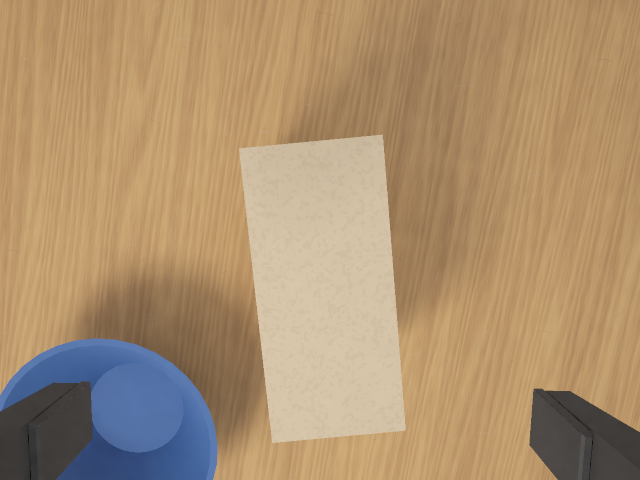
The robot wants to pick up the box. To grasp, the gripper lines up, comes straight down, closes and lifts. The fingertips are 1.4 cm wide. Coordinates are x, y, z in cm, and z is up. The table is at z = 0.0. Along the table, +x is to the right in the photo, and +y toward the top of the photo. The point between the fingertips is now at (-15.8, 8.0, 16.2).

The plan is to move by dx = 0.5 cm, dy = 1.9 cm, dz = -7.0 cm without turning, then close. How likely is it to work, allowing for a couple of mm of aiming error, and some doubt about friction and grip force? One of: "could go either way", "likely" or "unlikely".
could go either way
